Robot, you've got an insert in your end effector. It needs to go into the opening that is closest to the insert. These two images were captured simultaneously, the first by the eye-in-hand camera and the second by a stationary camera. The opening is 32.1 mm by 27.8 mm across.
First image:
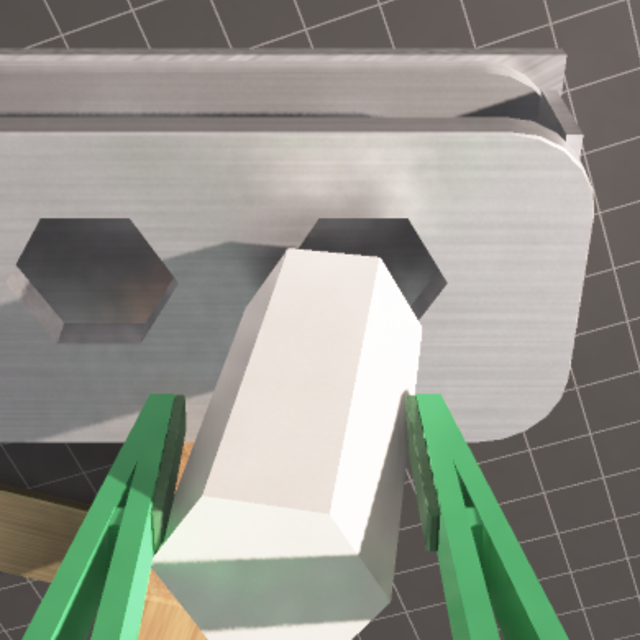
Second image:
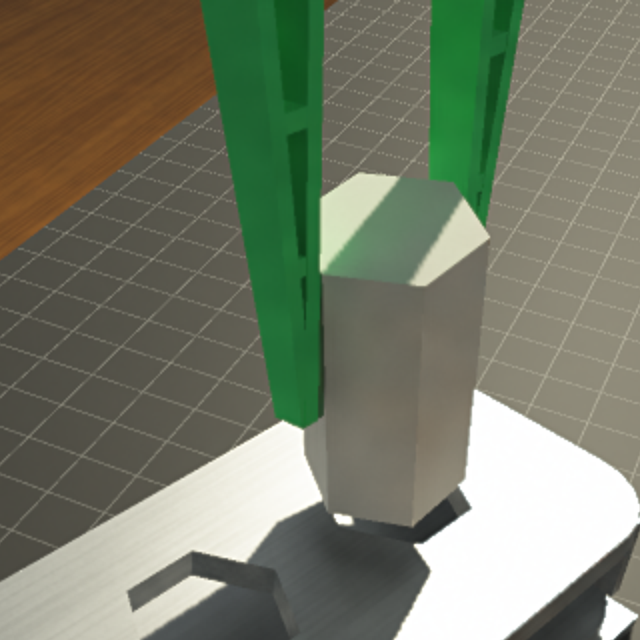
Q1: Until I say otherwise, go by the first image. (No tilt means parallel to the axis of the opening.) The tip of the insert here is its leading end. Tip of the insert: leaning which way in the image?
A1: Right

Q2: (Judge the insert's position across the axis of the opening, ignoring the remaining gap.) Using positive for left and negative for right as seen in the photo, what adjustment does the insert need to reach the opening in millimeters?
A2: -5.7 mm
